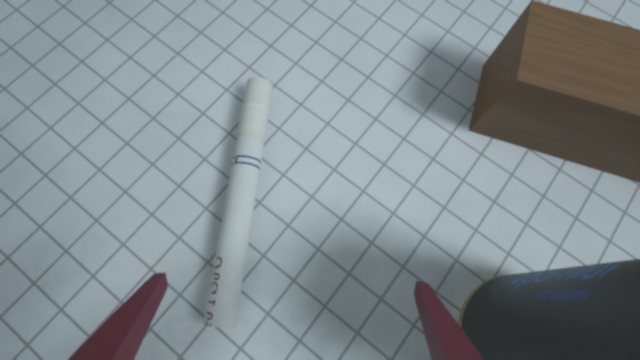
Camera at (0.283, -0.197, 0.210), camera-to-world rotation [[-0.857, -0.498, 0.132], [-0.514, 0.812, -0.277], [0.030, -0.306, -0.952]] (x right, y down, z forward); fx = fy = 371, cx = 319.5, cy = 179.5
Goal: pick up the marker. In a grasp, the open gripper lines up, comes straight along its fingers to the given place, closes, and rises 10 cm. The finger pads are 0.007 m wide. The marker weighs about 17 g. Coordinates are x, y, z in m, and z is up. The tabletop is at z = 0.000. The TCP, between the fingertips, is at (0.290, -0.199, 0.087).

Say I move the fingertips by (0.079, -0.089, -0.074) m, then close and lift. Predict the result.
It's held firmly, and lifts cleanly.

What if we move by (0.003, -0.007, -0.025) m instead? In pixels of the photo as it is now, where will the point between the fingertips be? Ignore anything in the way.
(298, 265)

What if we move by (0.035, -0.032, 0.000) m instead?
(255, 150)

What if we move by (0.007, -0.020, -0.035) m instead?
(306, 235)

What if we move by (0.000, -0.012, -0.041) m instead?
(310, 262)

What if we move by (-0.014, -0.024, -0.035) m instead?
(352, 252)

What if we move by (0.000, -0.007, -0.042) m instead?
(304, 271)
